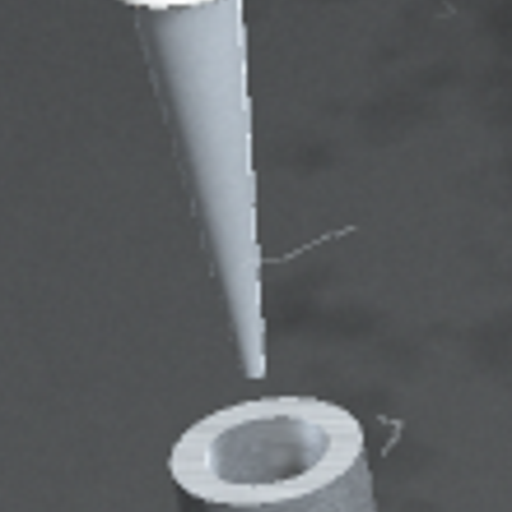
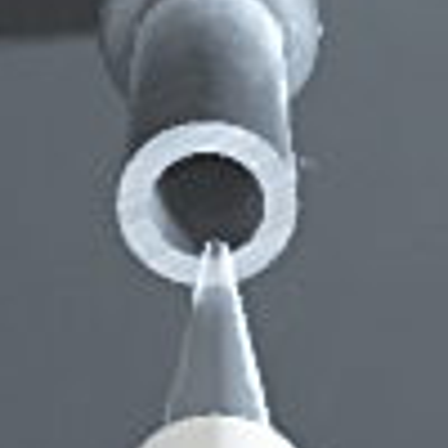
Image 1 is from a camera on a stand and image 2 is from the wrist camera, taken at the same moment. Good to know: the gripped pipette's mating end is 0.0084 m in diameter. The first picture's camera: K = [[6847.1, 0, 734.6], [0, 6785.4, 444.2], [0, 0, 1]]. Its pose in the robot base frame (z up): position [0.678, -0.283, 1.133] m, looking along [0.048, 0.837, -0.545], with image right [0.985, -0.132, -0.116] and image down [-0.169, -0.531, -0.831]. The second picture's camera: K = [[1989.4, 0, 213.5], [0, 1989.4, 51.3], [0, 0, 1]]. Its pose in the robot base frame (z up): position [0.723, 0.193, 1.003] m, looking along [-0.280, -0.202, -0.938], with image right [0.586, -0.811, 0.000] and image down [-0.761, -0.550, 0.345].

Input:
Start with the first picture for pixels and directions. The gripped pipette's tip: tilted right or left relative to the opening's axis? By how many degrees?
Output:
0 deg
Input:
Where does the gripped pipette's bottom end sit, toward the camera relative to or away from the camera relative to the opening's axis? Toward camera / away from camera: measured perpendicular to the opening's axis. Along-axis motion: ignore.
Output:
Toward
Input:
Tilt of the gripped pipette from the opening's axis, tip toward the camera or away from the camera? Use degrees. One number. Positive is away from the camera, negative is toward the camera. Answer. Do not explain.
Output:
0
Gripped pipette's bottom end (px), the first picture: (254, 373)
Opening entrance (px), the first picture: (266, 450)
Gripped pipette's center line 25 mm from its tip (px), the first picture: (201, 87)
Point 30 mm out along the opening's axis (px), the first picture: (203, 112)
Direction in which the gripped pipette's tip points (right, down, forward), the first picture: [0.11, 0.83, 0.54]
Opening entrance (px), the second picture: (207, 205)
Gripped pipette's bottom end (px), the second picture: (216, 249)
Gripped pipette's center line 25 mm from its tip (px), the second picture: (216, 413)
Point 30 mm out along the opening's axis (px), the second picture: (205, 391)
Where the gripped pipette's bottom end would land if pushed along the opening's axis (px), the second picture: (216, 209)
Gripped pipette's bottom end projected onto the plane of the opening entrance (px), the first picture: (269, 455)
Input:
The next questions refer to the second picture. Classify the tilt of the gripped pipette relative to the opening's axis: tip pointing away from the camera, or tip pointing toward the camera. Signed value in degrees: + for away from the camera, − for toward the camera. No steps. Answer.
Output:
0
